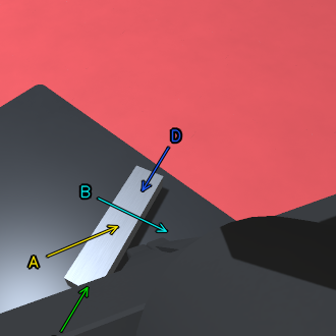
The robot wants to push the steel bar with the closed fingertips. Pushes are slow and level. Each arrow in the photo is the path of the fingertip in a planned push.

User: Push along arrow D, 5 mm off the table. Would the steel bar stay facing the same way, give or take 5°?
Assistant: Yes
